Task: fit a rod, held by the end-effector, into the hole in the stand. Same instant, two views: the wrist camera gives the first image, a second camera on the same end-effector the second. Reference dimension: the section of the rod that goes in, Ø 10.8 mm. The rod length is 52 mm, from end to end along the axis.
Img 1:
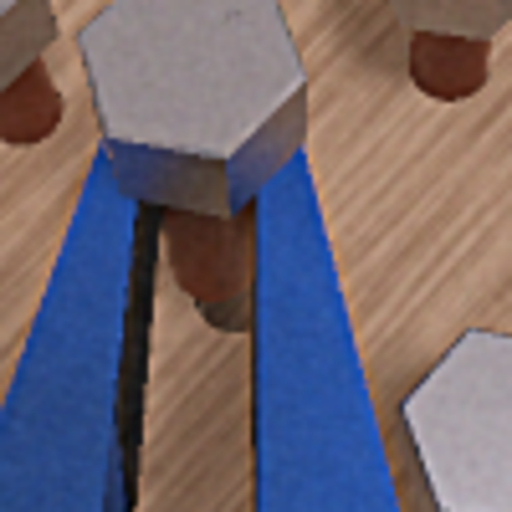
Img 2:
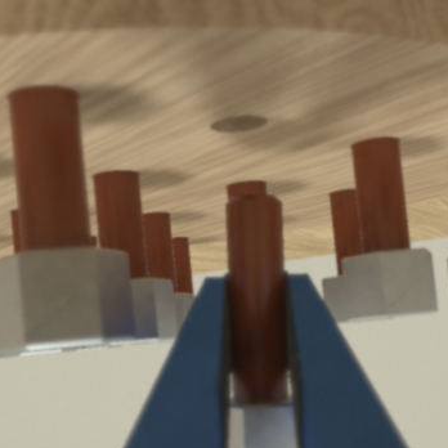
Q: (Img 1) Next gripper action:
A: Tilt the rod's back end 4 degrees to the left, pivoting on its tip. Move the rod 1.6 mm to the right and 0.7 mm further from the camera. Then slide it straight in.

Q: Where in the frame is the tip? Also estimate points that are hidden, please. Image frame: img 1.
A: (213, 262)

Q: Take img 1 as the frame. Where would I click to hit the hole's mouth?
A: (235, 292)

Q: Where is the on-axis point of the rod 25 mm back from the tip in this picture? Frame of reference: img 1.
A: (204, 178)

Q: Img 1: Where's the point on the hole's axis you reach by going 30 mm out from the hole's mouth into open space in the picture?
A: (211, 206)

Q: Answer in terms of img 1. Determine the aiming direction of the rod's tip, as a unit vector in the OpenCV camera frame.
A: [0.05, 0.46, 0.89]

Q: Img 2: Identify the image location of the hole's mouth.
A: (238, 124)

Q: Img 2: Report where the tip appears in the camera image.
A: (253, 198)

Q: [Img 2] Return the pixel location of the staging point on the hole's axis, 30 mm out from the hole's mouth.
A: (254, 280)

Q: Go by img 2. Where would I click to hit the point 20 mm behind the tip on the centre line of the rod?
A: (257, 303)

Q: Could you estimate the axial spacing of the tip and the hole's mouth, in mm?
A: 14.6

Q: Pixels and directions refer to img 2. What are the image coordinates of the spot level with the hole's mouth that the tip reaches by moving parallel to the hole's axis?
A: (245, 121)

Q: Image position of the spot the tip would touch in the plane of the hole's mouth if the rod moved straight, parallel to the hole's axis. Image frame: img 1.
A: (225, 300)

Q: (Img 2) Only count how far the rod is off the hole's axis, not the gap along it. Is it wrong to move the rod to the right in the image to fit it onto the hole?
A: Yes

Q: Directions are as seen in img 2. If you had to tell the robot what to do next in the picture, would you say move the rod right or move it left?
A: I'd say move it left.
